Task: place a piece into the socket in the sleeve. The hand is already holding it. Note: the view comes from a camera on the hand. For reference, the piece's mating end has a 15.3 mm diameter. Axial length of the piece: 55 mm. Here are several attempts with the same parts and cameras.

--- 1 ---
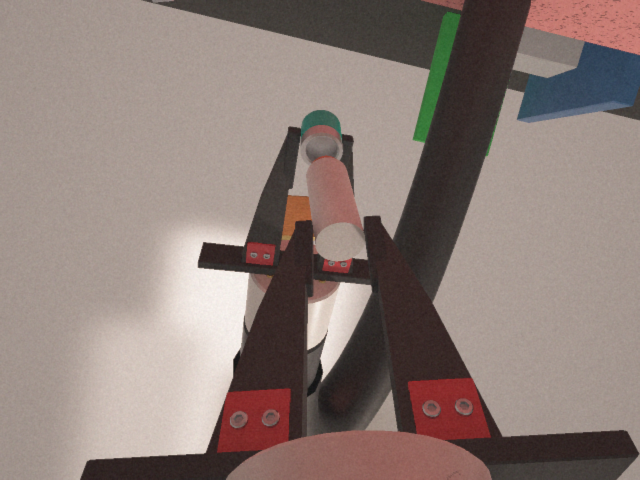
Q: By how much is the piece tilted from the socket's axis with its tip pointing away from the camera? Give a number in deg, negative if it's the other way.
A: 4
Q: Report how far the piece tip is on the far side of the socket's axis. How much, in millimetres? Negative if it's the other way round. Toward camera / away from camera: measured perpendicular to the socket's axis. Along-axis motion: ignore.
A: 2
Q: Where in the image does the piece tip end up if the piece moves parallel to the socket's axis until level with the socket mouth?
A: [324, 154]
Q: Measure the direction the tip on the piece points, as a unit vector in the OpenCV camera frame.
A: [-0.11, -0.63, 0.77]

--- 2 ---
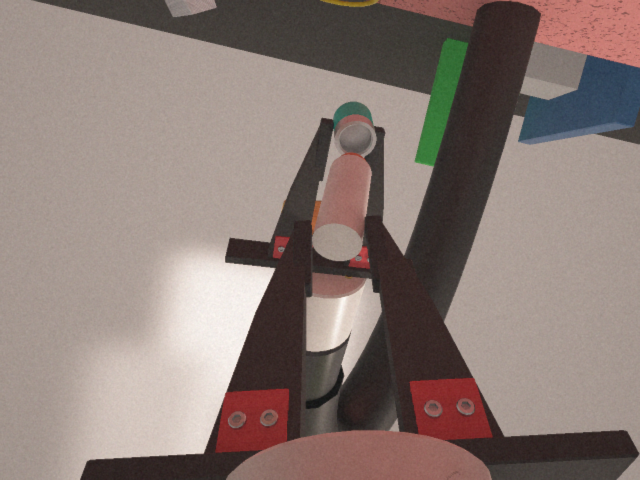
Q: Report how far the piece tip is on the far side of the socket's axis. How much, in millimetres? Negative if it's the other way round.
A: 3
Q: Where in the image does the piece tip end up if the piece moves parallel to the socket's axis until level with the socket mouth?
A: [349, 146]
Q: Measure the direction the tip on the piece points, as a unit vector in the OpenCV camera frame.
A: [0.15, -0.66, 0.74]
